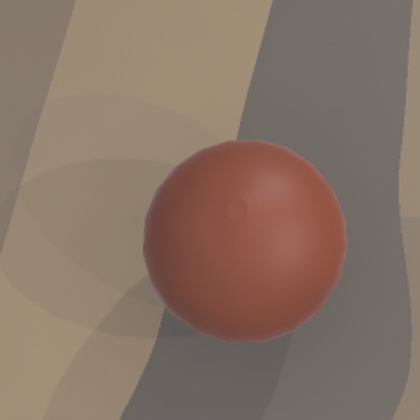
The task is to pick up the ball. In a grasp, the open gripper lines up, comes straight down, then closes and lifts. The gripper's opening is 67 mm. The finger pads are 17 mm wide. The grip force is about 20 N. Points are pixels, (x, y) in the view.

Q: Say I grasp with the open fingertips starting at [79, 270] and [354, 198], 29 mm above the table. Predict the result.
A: It's held firmly, and lifts cleanly.
